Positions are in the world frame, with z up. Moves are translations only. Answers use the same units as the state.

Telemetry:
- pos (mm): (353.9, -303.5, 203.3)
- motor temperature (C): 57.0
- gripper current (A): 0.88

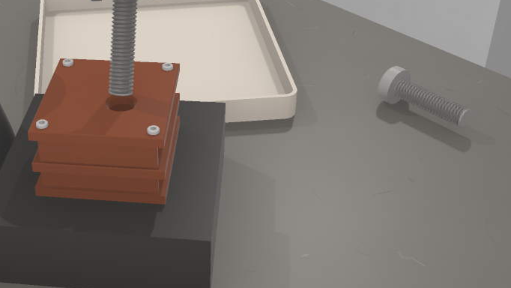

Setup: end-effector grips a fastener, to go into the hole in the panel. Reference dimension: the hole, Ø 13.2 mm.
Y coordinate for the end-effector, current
-303.5 mm
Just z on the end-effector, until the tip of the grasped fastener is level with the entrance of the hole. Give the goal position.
(353.9, -303.5, 201.1)
